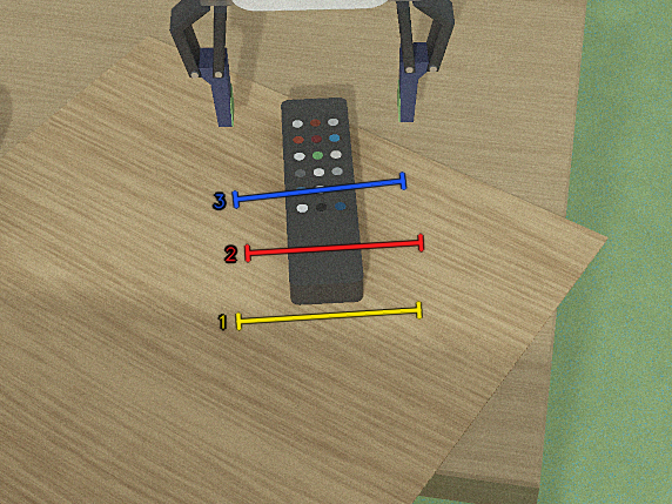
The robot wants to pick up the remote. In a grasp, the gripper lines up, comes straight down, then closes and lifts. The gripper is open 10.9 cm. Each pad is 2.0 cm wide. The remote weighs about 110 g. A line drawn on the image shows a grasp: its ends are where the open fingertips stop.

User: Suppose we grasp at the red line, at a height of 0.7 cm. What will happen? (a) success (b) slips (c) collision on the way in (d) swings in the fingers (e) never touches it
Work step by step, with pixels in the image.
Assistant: Open fingertips: (247, 253) and (420, 242)
Way in: clear.
The fingers overlap it by 1.1 cm from their tips.
Width at the pads: 4.5 cm
Once gripped, the pads press on it head-on.
Weight: about 110 g
Center of mass: (320, 195), 4.6 cm horizontally from the middle of where it's gripped
The pads can hold that.
Answer: a
